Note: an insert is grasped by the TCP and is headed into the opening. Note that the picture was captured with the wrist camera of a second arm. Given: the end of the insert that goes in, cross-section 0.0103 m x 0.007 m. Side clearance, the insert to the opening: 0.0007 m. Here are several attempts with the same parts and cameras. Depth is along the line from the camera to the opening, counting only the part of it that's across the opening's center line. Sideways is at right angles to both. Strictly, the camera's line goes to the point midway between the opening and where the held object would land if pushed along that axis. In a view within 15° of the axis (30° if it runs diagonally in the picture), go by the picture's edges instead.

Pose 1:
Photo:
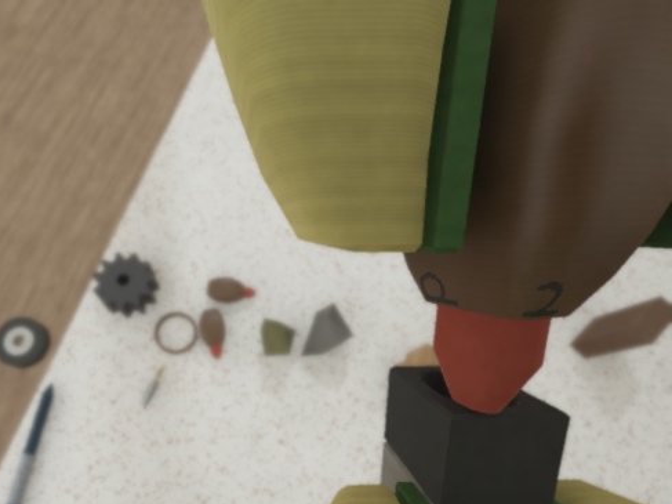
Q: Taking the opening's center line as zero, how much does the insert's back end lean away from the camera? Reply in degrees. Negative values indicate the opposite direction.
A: 0
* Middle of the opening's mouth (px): [465, 385]

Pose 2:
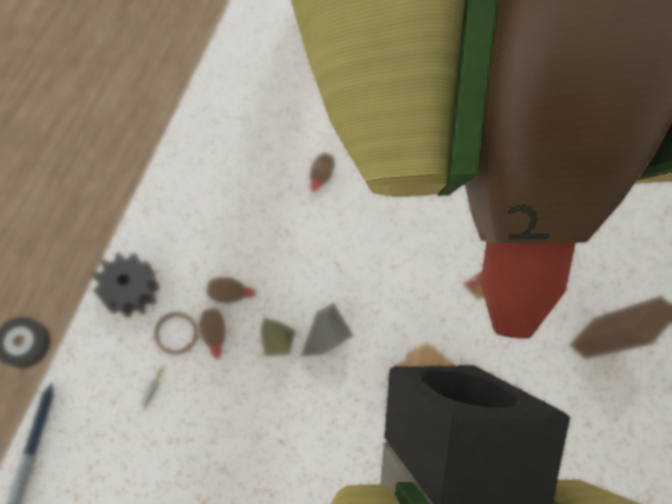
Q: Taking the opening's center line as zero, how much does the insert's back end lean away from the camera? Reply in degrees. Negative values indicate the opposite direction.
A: 0
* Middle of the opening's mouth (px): [465, 385]

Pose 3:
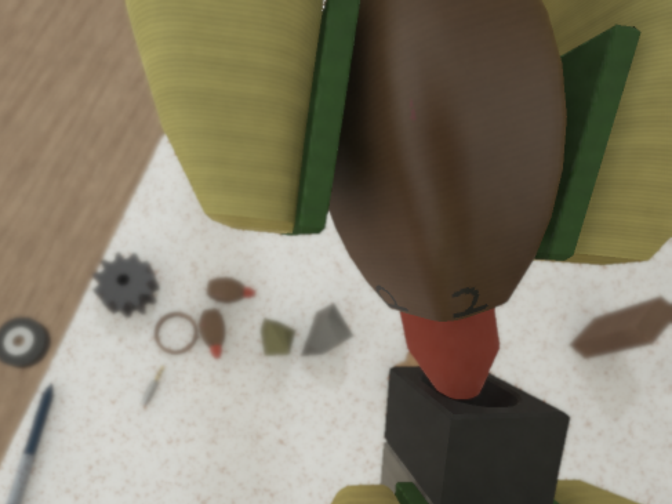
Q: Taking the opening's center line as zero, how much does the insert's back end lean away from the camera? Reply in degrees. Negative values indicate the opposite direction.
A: -9
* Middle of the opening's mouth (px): [465, 385]

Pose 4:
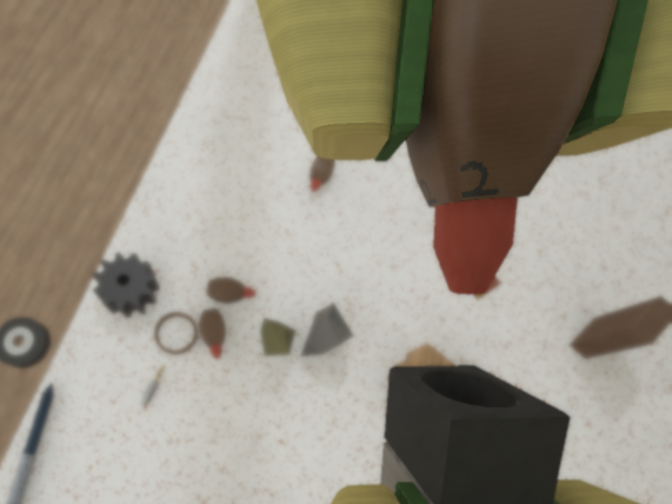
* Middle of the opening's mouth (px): [465, 385]

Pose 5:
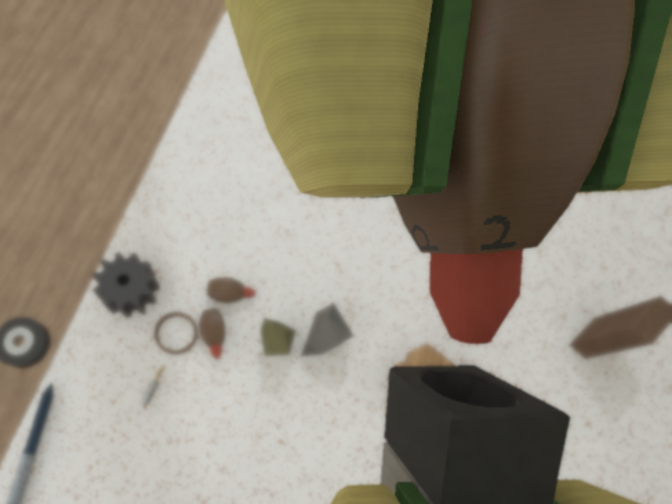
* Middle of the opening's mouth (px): [465, 385]
